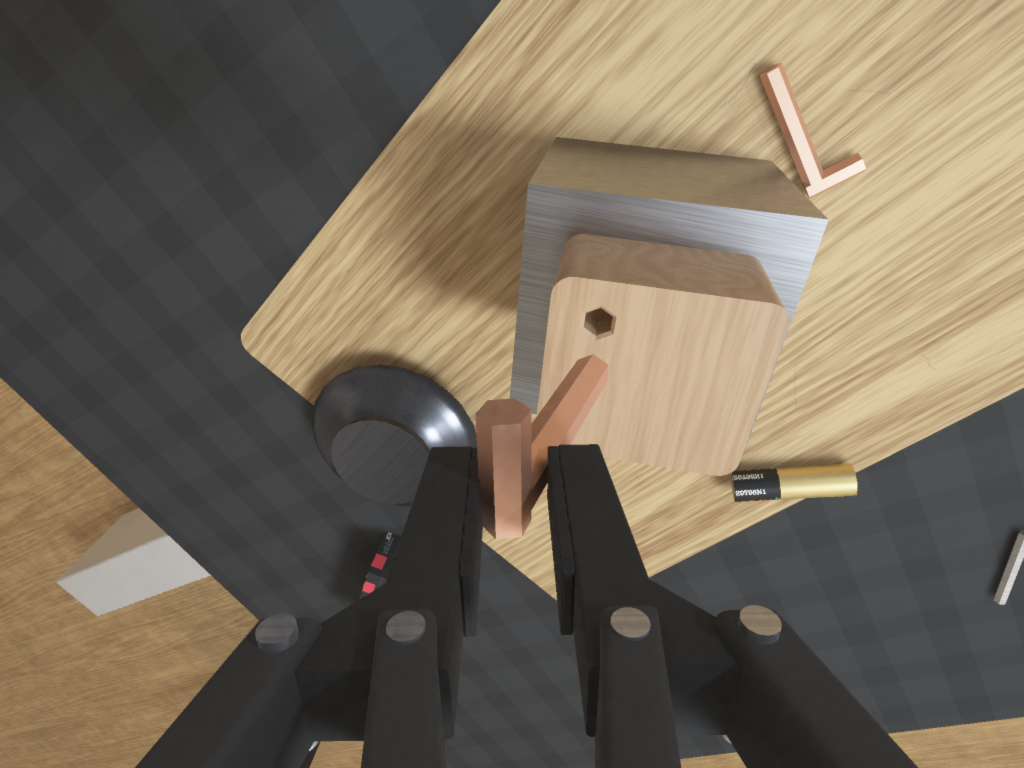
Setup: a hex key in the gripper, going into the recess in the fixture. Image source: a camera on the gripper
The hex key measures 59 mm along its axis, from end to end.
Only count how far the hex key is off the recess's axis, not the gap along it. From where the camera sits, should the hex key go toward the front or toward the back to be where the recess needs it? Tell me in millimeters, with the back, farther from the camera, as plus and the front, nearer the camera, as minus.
+3.9 mm
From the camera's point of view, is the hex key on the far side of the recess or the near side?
The near side
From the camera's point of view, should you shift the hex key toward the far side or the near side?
The far side
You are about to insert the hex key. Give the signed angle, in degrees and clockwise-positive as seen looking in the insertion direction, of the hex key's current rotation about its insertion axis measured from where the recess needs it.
-6°
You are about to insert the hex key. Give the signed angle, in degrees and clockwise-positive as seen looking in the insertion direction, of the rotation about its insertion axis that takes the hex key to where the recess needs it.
+6°
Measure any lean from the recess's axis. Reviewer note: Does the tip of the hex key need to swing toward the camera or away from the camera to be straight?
The tip needs to swing 2° toward the camera.
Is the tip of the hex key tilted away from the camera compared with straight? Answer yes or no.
yes
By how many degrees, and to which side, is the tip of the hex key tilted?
14° to the right
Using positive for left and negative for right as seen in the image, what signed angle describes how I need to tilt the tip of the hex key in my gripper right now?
14°
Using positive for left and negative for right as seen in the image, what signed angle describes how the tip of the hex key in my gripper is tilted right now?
-14°
